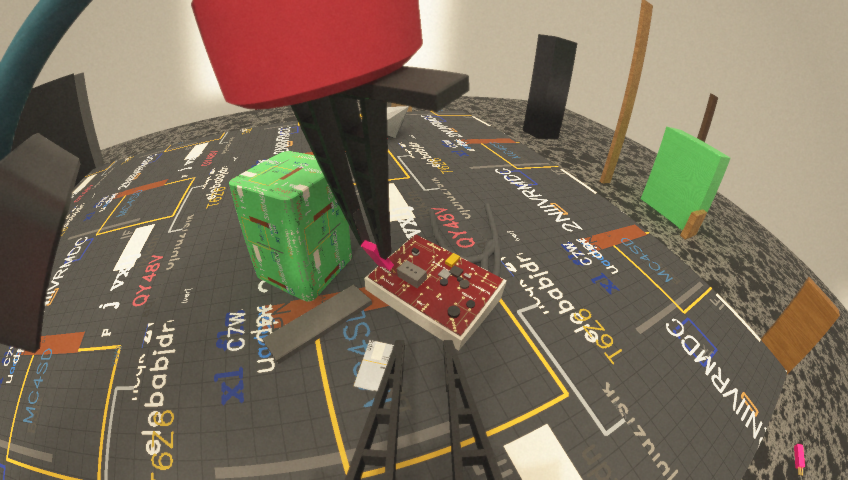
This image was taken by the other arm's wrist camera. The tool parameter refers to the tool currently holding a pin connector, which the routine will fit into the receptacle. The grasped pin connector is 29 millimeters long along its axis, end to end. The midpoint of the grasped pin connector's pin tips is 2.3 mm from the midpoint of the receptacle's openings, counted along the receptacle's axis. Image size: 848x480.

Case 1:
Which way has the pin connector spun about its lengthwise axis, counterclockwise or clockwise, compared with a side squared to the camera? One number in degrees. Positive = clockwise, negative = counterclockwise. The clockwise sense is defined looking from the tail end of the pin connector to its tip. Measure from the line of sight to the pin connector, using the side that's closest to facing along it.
-19

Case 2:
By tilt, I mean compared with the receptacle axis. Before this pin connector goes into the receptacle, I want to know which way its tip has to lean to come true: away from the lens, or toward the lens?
Toward the lens

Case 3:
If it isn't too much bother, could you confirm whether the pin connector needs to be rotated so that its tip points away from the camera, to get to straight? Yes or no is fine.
No

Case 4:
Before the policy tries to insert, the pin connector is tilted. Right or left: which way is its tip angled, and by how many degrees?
Right, 21 degrees

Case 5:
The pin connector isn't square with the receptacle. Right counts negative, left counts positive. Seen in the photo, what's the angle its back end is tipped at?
21°

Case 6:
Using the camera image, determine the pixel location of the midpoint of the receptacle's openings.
(411, 269)

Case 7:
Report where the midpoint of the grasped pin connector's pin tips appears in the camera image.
(390, 271)

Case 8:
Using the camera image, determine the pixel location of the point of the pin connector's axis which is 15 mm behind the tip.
(380, 258)

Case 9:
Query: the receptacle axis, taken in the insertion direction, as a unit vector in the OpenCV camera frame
[0.03, 0.73, 0.69]

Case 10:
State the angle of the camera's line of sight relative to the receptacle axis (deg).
41

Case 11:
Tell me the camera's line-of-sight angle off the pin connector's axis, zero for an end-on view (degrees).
42

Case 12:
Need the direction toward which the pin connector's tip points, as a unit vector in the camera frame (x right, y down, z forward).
[0.36, 0.58, 0.73]

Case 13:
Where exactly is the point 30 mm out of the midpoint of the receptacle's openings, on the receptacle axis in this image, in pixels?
(408, 236)

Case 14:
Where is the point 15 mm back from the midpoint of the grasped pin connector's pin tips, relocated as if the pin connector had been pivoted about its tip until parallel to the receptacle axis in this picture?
(388, 255)

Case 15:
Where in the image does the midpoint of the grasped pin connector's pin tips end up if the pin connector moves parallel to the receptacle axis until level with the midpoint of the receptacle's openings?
(391, 273)
